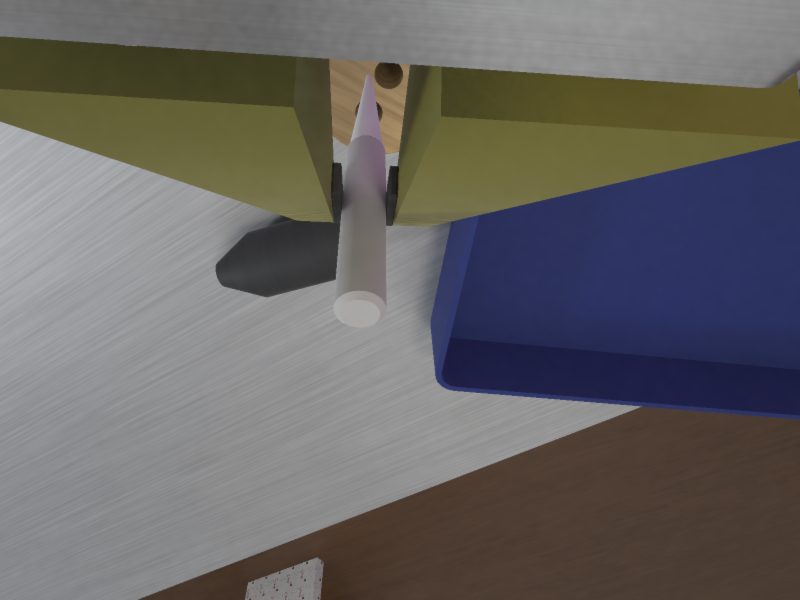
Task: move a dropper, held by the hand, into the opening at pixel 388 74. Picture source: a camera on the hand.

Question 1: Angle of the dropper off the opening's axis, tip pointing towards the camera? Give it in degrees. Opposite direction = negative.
4
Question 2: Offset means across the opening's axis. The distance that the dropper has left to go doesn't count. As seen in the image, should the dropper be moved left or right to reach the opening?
Right
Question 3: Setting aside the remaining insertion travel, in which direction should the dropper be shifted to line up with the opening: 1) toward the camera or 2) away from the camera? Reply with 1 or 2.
2
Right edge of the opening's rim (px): (403, 77)
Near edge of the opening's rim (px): (391, 60)
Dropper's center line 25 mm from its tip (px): (367, 124)
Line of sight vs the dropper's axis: 24 degrees
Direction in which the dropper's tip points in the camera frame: [-0.02, -0.71, 0.70]
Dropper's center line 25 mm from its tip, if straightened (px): (362, 116)
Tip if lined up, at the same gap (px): (387, 86)
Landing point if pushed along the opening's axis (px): (371, 65)
